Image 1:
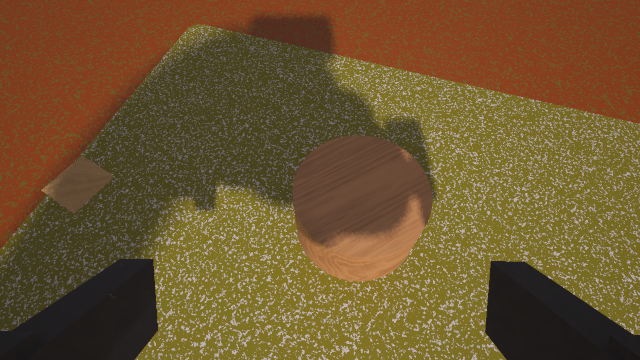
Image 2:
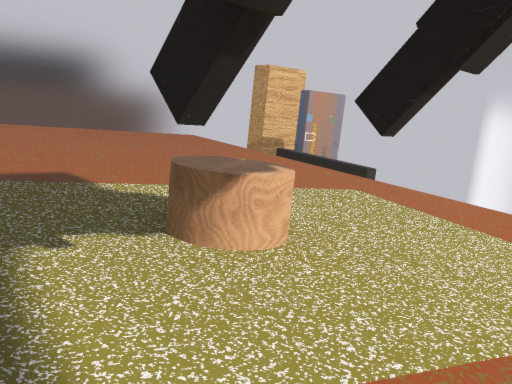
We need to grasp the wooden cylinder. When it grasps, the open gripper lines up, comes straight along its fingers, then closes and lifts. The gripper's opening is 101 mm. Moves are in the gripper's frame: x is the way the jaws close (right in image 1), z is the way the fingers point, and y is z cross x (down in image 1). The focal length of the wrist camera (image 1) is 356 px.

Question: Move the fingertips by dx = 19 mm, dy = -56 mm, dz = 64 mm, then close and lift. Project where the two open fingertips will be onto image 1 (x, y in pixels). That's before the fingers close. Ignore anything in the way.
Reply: (252, 115) and (473, 116)

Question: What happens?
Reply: The fingers miss it, and close on air.
